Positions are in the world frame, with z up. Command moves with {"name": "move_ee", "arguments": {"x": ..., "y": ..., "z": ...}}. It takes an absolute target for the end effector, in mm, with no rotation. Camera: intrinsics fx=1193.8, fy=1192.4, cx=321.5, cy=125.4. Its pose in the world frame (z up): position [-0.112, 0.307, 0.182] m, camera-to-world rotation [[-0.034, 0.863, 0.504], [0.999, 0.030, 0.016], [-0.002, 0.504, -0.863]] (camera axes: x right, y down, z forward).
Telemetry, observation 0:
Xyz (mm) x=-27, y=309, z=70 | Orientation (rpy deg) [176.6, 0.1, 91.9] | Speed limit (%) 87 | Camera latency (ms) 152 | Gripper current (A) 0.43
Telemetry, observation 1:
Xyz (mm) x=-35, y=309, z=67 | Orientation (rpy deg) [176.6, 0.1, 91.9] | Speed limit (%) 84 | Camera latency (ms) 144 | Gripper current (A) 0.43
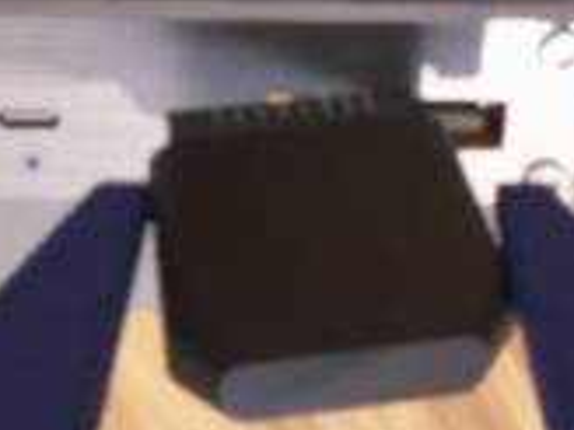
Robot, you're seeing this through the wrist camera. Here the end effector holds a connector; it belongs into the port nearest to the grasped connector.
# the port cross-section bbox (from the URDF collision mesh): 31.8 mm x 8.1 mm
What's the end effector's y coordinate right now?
309 mm
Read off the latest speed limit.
84%
